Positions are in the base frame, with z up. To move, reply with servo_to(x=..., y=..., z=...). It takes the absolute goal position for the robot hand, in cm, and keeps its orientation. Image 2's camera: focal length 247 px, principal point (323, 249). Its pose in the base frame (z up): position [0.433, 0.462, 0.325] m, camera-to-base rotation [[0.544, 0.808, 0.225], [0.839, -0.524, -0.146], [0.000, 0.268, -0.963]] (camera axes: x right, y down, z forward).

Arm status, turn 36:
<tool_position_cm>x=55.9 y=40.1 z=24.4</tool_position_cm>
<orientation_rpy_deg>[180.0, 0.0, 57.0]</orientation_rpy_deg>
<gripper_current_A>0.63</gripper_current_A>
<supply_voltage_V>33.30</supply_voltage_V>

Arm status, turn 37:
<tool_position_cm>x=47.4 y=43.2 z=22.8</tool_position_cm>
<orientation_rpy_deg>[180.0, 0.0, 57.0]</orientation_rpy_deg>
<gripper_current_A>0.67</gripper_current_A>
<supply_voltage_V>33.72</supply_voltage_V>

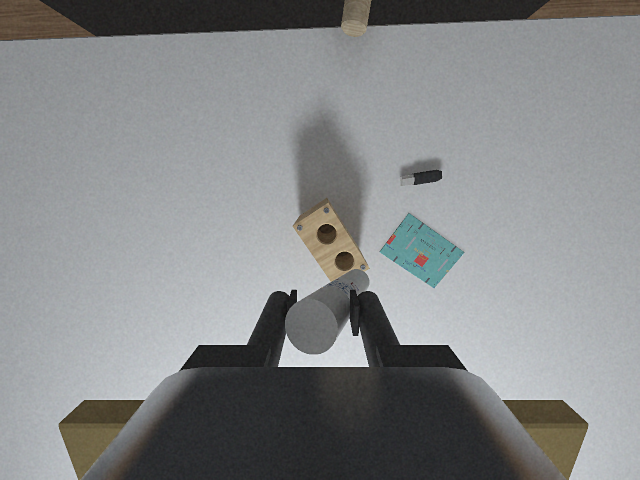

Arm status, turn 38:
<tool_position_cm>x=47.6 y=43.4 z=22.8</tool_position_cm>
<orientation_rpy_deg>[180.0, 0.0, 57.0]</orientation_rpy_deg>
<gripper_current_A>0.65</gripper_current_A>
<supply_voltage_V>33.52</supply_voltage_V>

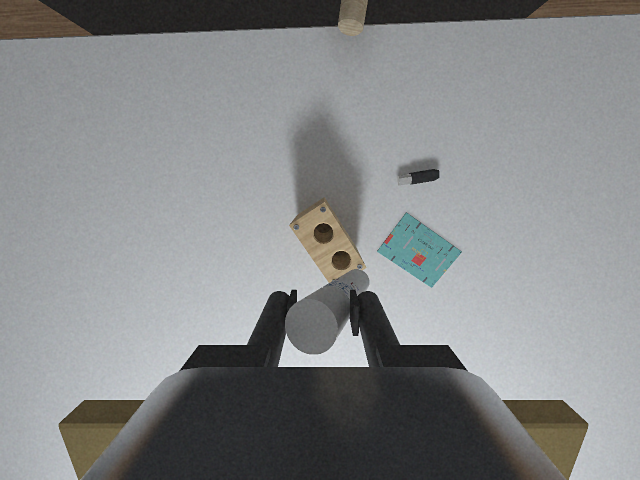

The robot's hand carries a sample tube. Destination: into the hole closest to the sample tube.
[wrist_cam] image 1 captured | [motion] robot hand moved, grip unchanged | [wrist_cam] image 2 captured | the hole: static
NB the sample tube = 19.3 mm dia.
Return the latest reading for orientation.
[180.0, 0.0, 57.0]
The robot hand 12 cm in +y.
servo_to(x=47.6, y=55.4, z=22.8)
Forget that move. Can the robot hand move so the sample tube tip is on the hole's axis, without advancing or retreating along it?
servo_to(x=47.8, y=42.5, z=22.8)
